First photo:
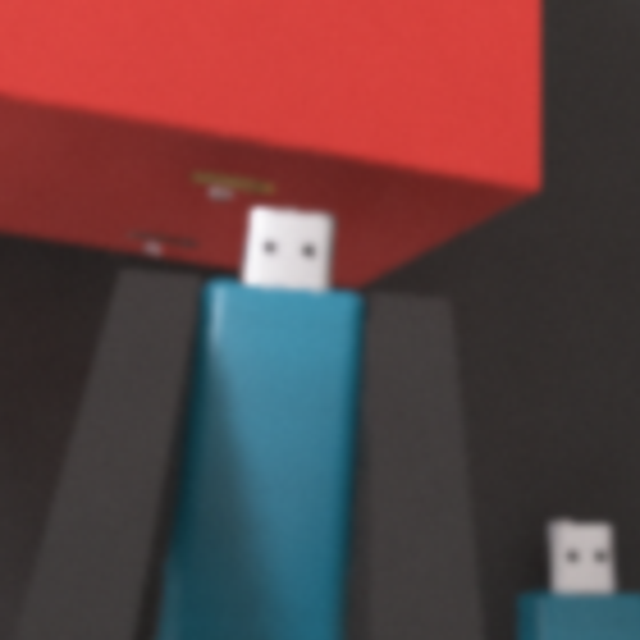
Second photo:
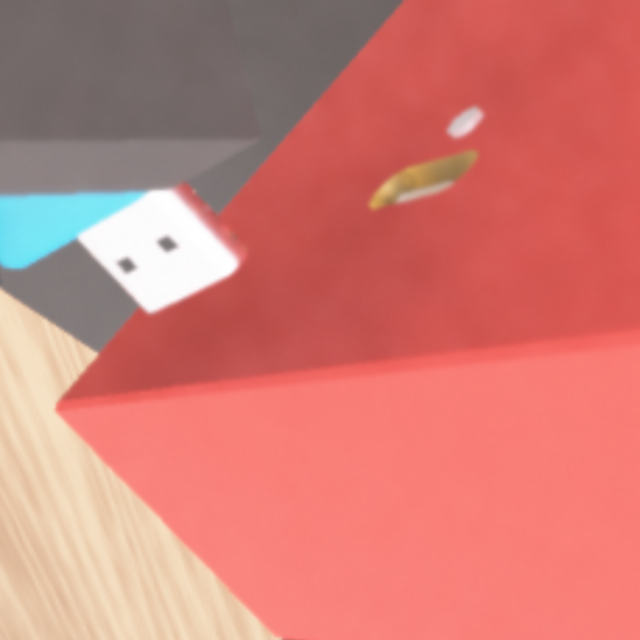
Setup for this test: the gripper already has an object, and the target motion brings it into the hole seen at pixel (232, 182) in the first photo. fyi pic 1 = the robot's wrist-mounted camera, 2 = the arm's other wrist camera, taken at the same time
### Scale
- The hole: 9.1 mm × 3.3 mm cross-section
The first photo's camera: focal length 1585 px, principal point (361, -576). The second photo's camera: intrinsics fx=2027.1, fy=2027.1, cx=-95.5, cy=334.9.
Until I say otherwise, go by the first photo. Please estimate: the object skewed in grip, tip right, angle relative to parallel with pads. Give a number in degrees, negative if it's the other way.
0

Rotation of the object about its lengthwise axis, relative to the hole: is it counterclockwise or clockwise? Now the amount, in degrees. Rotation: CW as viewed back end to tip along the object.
17° counterclockwise

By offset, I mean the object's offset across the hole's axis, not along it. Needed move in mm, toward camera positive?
-11.5 mm

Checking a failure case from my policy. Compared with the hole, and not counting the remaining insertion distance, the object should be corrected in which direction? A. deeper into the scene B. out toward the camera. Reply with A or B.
A
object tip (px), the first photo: (292, 213)
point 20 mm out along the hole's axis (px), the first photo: (206, 409)
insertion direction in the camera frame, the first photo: [0.07, -0.77, 0.64]
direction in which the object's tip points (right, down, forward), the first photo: [0.07, -0.77, 0.64]
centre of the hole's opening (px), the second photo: (422, 179)
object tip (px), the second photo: (198, 283)
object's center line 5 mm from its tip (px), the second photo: (136, 217)
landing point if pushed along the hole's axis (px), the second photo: (259, 347)
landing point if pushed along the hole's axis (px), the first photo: (297, 157)
